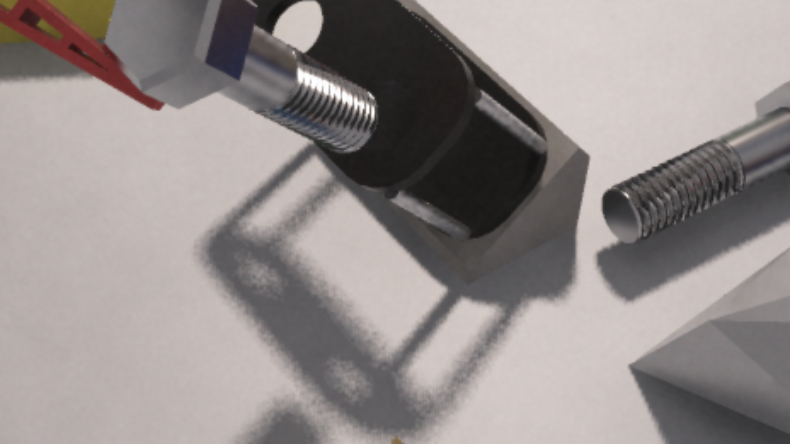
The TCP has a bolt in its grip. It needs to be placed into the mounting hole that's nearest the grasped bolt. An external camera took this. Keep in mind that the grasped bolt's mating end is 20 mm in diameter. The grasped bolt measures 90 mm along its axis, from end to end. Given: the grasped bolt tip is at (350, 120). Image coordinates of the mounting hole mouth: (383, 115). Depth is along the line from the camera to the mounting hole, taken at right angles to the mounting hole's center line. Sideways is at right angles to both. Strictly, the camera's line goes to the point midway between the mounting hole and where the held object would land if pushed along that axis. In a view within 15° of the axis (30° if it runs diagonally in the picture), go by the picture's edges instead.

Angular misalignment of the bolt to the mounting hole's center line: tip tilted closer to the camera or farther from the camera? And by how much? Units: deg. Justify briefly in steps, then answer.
Tip at (350, 120)
50 mm back along its center line: (251, 67)
If it were straight, that would be at (251, 57)
The difference has a component of 6.0 px closer to the camera
At about 3.0 px/mm, that's 6.0 / 3.0 = 2.0 mm
Its rear end leans asin(2.0 / 50) = 2° that way, so its tip points farther from the camera
Answer: 2° farther

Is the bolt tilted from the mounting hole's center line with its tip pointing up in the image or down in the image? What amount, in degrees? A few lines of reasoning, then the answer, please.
Tip at (350, 120)
50 mm back along its center line: (251, 67)
If it were straight, that would be at (251, 57)
The difference has a component of 8.0 px down in the image
At about 3.93 px/mm, that's 8.0 / 3.93 = 2.0 mm
Its rear end leans asin(2.0 / 50) = 2° that way, so its tip points up in the image
Answer: 2° up

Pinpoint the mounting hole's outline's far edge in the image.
(359, 99)

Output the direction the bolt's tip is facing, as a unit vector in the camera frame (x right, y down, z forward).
[0.48, 0.20, 0.85]

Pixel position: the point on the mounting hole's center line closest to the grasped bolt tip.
(364, 103)

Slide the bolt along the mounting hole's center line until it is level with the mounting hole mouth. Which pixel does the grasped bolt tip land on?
(369, 133)
